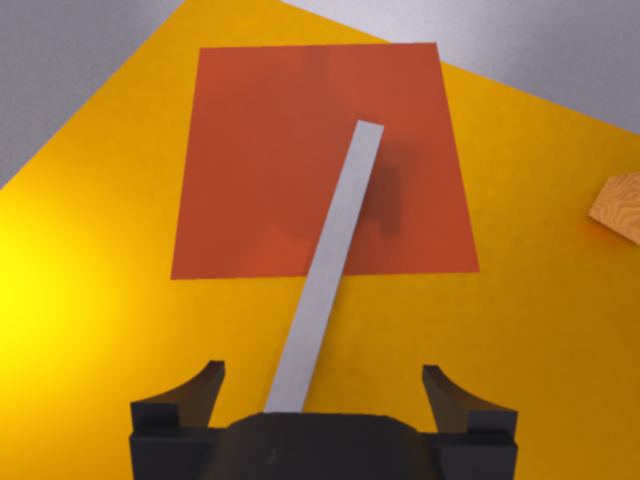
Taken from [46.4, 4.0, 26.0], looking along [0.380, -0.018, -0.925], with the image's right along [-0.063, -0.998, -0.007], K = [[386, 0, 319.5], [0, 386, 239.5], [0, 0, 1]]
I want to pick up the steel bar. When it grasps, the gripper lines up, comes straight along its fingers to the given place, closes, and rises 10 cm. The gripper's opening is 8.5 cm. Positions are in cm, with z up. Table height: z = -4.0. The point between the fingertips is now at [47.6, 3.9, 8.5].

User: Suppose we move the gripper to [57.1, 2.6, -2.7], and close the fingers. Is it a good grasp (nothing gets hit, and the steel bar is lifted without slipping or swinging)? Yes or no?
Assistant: No
